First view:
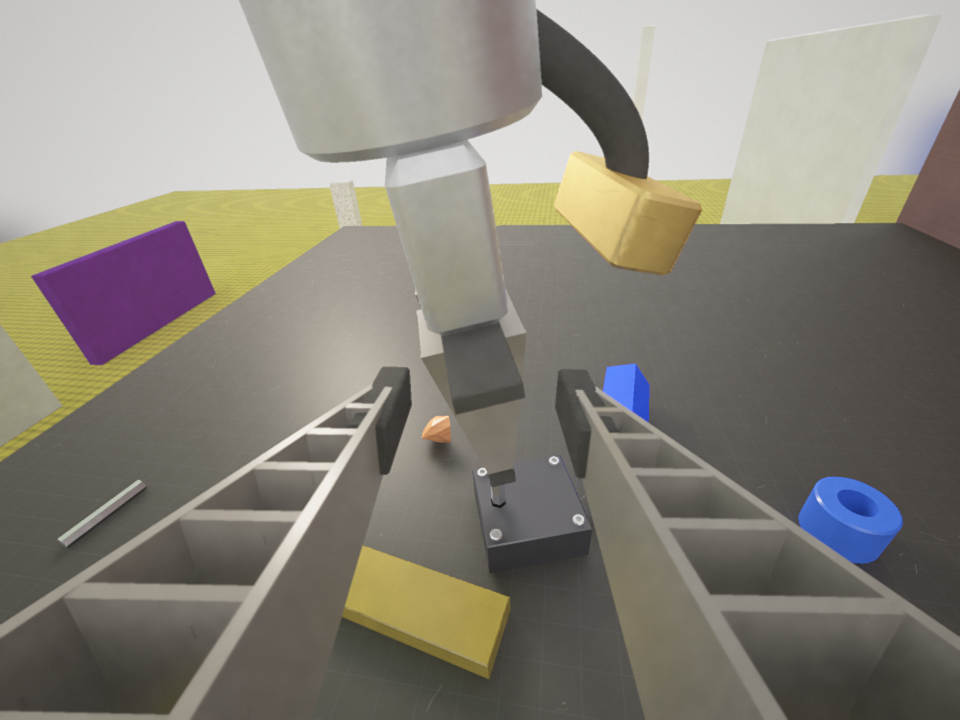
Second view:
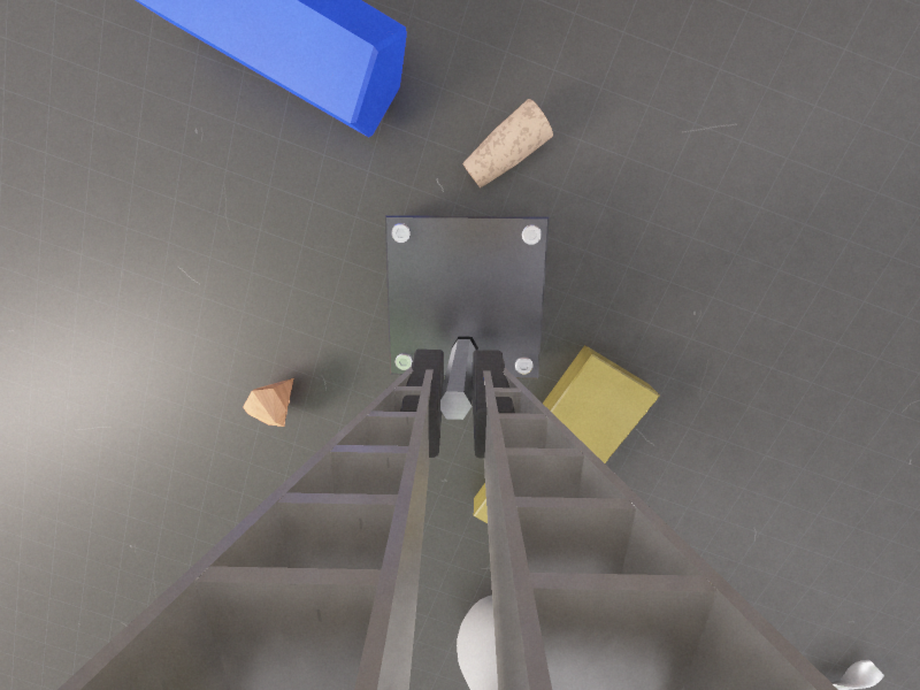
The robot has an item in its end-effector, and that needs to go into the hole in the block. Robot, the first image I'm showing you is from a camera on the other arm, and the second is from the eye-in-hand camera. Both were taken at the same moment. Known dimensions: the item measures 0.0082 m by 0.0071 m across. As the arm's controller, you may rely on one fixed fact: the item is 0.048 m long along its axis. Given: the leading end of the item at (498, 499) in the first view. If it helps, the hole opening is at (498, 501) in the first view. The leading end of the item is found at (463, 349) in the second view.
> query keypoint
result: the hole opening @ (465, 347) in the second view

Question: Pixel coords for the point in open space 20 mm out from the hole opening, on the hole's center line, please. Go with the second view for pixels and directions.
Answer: (462, 366)

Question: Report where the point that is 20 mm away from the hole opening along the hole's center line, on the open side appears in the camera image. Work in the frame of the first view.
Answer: (497, 476)

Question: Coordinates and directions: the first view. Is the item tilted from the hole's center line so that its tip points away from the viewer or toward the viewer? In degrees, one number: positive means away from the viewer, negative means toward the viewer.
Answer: 0

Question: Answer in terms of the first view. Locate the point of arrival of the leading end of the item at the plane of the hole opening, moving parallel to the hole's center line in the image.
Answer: (498, 500)

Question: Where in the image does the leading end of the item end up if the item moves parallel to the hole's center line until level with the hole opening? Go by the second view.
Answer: (463, 347)

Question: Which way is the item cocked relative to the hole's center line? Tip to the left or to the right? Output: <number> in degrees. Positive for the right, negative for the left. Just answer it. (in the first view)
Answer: 0

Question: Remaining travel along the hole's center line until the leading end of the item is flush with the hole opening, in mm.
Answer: 2 mm

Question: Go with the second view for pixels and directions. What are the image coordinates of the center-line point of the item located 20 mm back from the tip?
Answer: (460, 367)

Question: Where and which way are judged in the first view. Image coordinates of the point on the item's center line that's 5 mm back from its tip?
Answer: (498, 493)

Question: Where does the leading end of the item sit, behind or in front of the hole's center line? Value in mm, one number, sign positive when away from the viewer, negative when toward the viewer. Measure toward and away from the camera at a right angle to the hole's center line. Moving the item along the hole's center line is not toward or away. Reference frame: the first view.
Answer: 0

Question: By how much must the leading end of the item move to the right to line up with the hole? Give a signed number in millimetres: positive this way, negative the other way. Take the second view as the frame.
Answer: 0

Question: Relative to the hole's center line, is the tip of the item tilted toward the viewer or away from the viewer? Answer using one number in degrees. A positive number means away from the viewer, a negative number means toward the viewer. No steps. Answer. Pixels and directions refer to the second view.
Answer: 0
